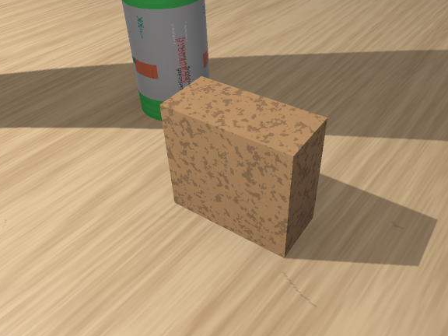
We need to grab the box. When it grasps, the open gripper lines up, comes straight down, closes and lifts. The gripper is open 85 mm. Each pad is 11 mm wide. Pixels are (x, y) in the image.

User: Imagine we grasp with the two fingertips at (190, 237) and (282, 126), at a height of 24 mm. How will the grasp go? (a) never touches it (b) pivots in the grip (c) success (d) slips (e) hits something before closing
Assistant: c
